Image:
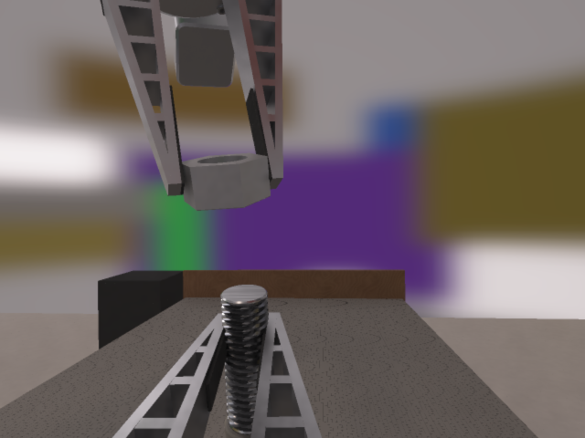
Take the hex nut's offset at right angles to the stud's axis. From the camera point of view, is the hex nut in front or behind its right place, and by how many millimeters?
Behind, 9.7 mm
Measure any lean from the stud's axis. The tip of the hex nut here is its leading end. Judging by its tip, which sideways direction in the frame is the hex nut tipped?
Right
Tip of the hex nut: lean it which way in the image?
Left
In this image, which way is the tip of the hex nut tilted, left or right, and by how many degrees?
Right, 4 degrees
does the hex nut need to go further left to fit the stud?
no
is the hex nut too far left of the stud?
yes
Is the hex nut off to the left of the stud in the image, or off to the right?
It's off to the left.
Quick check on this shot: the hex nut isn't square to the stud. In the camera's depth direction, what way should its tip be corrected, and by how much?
Toward the camera, 6°
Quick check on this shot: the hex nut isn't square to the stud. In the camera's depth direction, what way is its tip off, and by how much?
Away from the camera, 6°
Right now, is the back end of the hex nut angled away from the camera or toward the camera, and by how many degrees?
Toward the camera, 6 degrees
